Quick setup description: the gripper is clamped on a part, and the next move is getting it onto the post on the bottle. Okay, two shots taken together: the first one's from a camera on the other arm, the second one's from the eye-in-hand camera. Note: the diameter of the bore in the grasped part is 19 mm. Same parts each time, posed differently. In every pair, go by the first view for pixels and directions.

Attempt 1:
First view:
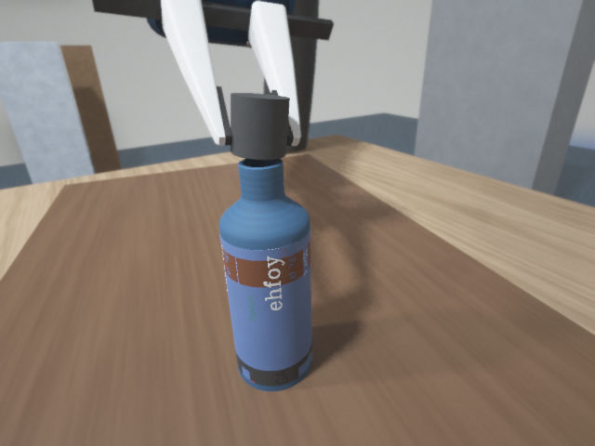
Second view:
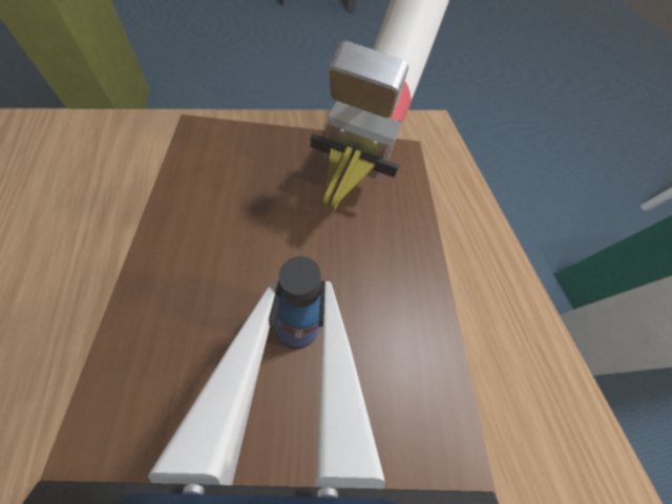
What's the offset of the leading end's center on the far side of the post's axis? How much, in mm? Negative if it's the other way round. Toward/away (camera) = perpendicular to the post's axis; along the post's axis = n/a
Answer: 4
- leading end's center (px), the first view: (258, 153)
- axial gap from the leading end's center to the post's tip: 3 mm

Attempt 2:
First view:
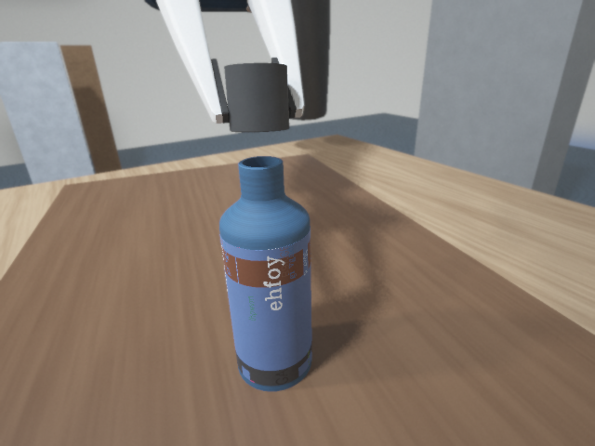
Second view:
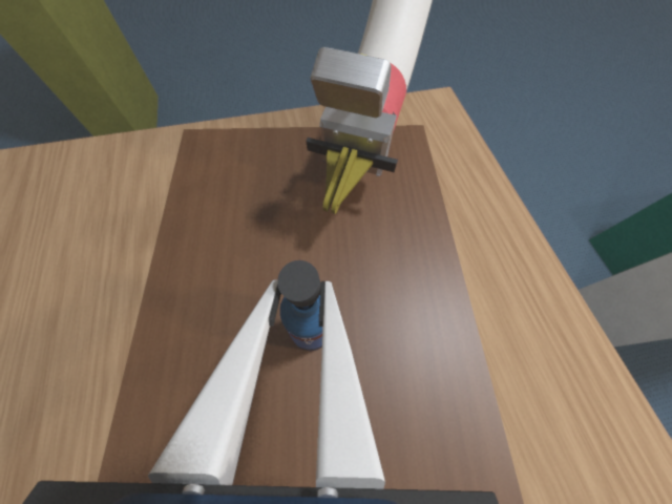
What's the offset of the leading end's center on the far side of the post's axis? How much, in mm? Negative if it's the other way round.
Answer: -3
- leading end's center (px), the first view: (259, 130)
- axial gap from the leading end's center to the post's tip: 13 mm

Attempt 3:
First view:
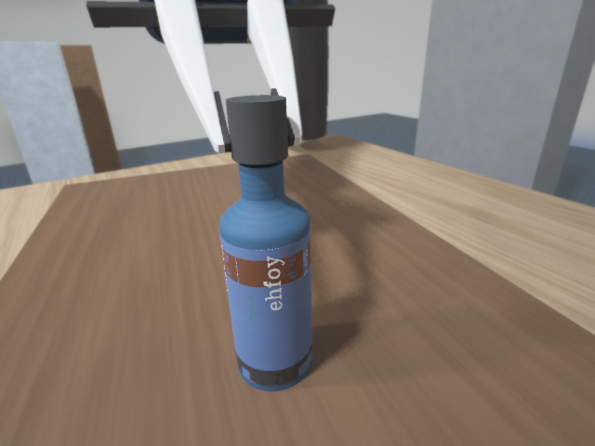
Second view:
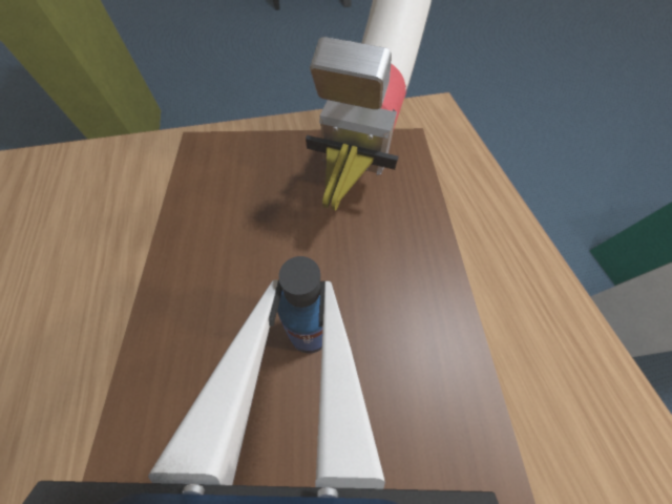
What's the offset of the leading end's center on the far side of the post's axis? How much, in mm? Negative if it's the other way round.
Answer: 0
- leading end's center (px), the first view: (260, 156)
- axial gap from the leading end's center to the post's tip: 2 mm

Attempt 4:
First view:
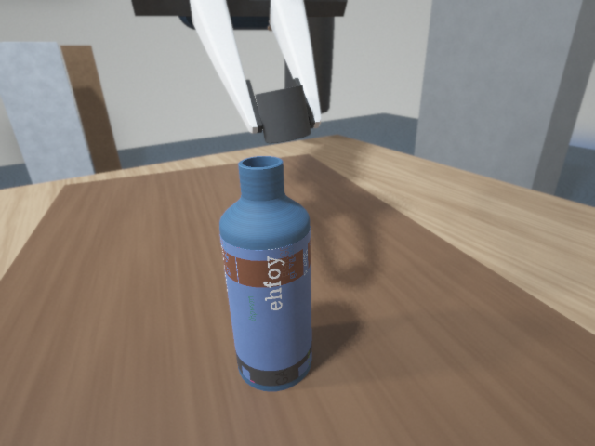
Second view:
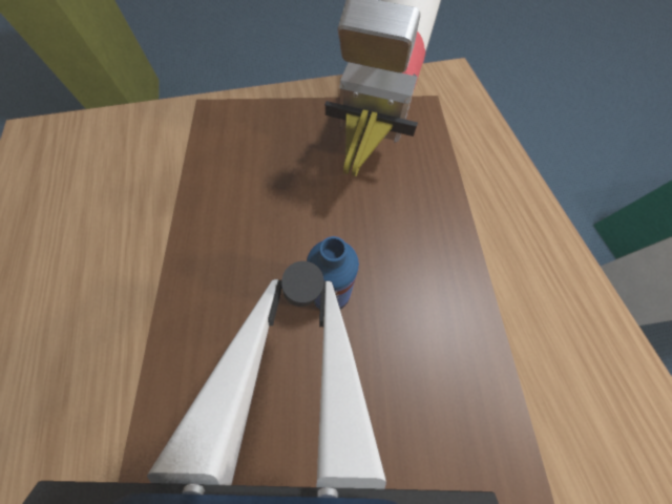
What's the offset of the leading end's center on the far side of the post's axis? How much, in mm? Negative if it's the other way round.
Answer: 32
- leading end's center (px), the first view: (288, 137)
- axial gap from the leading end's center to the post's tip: 2 mm

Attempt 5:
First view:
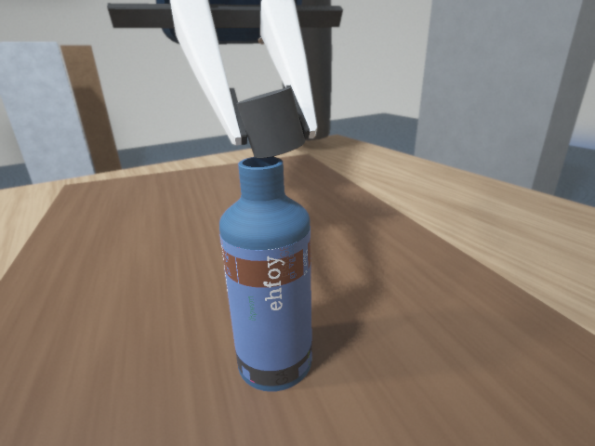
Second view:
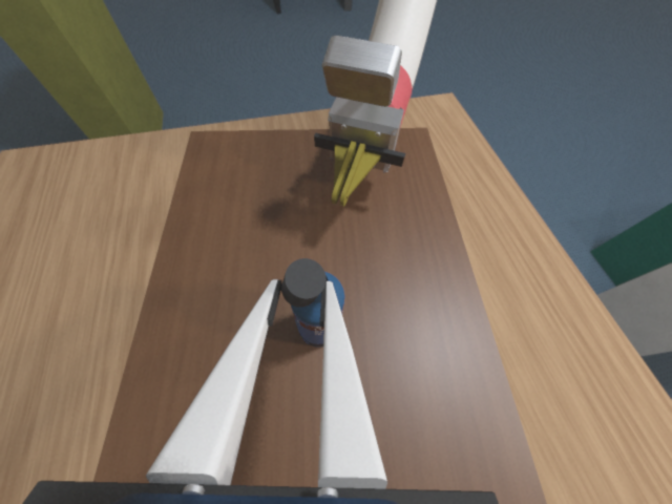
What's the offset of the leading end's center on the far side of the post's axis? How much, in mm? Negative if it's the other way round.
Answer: 8
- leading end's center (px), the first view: (279, 149)
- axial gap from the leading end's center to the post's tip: 3 mm

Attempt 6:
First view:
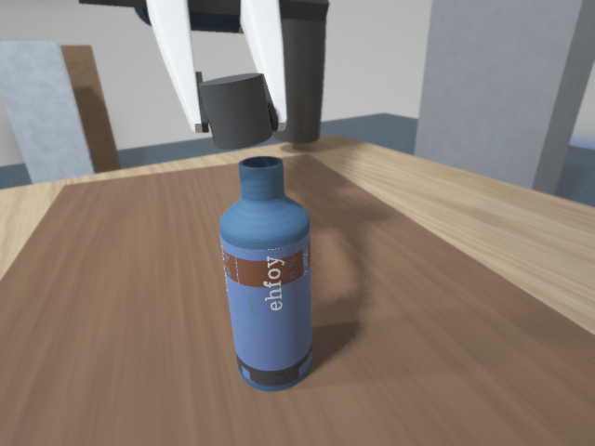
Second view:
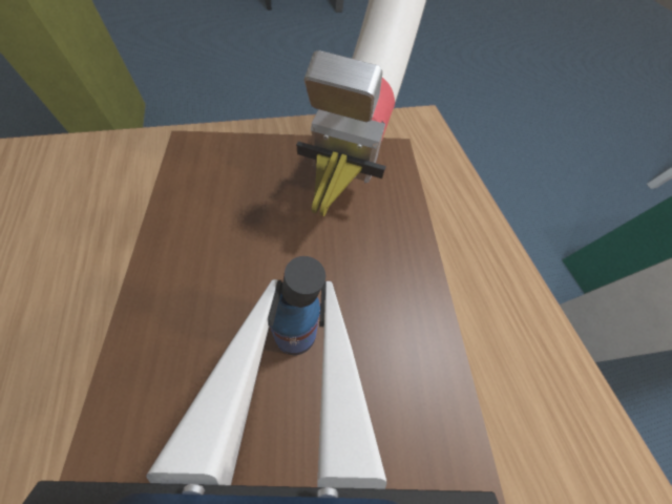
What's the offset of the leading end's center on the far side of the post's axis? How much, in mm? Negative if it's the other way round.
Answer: -1
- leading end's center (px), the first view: (244, 139)
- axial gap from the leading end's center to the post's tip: 10 mm
